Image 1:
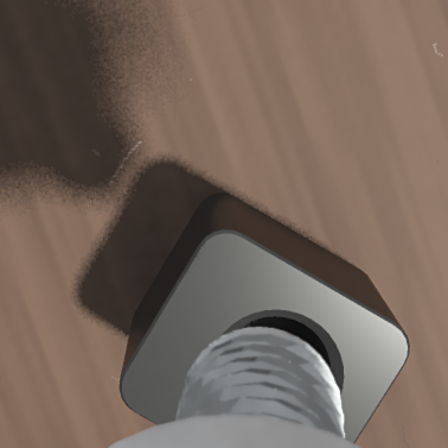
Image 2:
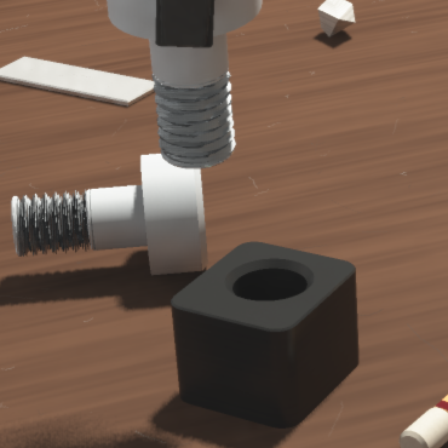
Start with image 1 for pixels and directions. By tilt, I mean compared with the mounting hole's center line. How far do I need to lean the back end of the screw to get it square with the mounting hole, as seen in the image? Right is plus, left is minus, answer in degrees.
6°
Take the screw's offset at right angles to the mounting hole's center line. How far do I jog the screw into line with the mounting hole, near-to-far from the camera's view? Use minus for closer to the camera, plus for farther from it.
+17 mm
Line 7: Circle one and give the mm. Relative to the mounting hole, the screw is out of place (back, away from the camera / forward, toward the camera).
Forward, toward the camera, 17 mm
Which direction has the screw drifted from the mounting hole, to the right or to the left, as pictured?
It has drifted to the left.
